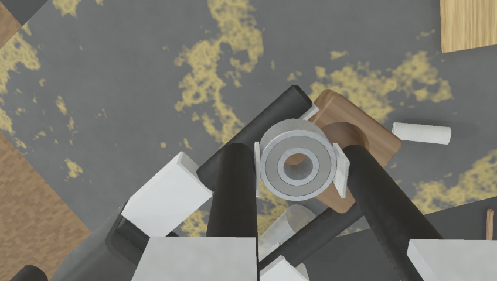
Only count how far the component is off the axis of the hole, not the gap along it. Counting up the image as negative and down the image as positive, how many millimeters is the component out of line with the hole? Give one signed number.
-5.2 mm

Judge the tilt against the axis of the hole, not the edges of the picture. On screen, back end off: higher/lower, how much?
Lower, 3°

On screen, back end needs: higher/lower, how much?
Higher, 3°

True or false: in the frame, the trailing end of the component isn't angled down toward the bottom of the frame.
False

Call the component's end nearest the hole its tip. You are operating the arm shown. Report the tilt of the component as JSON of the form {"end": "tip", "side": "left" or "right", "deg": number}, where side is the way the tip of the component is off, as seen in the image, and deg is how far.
{"end": "tip", "side": "right", "deg": 4}

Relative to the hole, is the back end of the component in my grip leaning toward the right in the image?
No

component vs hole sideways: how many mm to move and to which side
23.6 mm, right

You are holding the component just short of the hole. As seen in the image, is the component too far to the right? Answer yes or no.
No

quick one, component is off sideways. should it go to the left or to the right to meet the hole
to the right
